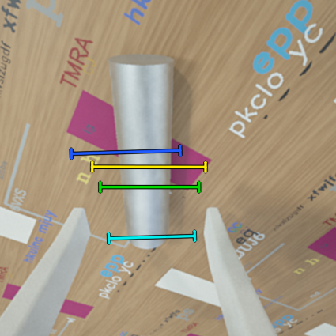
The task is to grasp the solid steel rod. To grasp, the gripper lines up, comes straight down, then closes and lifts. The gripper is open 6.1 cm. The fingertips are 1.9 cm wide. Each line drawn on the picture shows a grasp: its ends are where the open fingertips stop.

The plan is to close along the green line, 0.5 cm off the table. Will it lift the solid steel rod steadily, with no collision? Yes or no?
Yes
